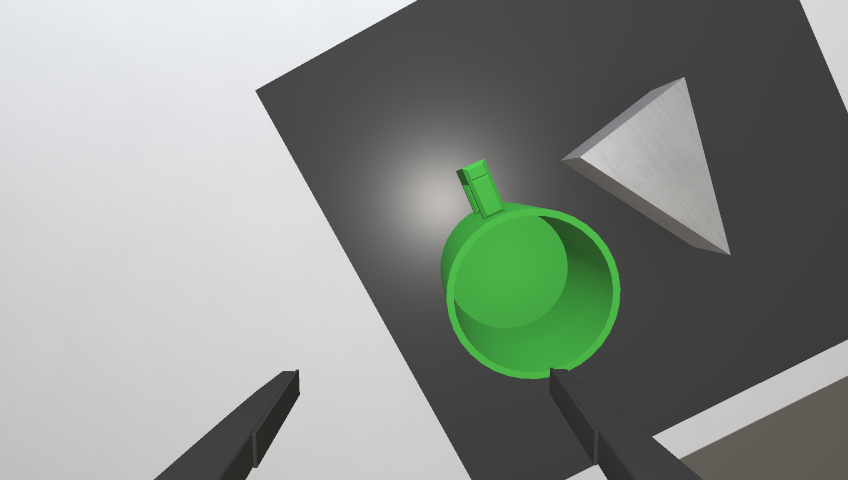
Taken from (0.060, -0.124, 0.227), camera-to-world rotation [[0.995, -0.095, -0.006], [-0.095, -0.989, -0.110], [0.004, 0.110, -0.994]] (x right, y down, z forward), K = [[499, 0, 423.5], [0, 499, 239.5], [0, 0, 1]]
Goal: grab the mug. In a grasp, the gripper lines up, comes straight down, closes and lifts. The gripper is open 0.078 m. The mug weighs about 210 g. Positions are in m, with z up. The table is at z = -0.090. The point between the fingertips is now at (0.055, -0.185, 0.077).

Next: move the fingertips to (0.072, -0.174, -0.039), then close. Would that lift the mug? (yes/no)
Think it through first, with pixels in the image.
Open fingertips: (379, 276) and (523, 274)
Their height above the table: 0.051 m
Way in: clear.
The fingers overlap it by 0.029 m from their tips.
Width at the pads: 0.004 m
Once gripped, the pads press on it about 5° from head-on.
Weight: about 210 g
Center of mass: (511, 268), 0.037 m horizontally from the middle of where it's gripped
The pads can hold that.
Answer: yes

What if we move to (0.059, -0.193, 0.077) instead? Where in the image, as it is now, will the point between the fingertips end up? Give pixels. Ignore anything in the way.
(439, 404)

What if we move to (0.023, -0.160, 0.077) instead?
(312, 311)

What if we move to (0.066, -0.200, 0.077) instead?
(461, 422)

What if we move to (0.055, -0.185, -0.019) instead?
(423, 306)
